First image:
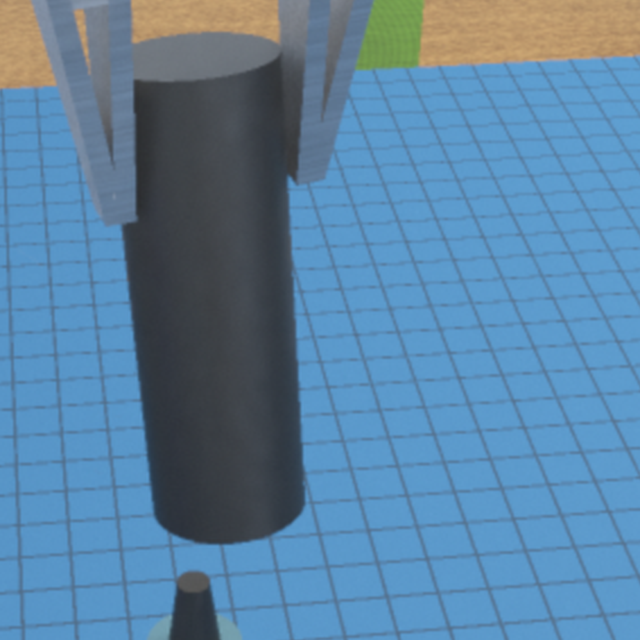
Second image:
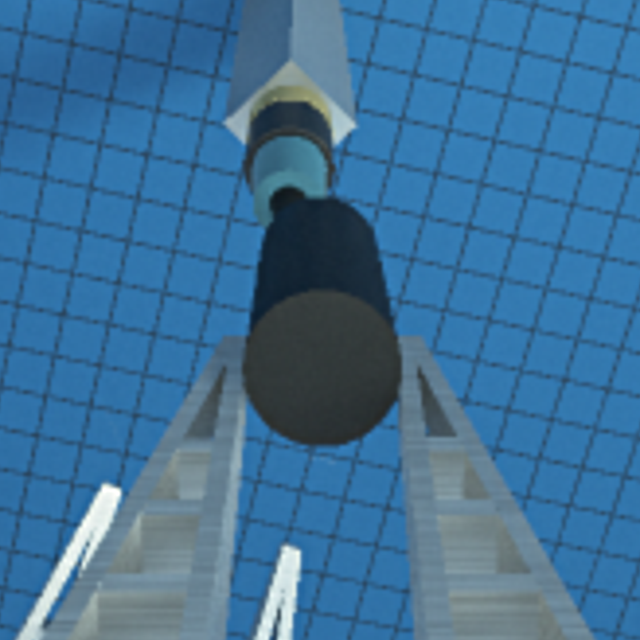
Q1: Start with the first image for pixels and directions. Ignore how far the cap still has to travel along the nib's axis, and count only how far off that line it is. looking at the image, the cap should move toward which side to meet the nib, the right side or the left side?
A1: the left side
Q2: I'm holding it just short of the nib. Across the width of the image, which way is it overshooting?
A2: To the right.
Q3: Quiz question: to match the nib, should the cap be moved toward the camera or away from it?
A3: Toward it
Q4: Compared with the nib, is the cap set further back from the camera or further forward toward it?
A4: Further back
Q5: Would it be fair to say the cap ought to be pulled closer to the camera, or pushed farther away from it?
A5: pulled
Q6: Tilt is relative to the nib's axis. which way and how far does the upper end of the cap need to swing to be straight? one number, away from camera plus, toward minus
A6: -10°
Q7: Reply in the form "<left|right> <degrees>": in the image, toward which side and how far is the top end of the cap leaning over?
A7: left 4
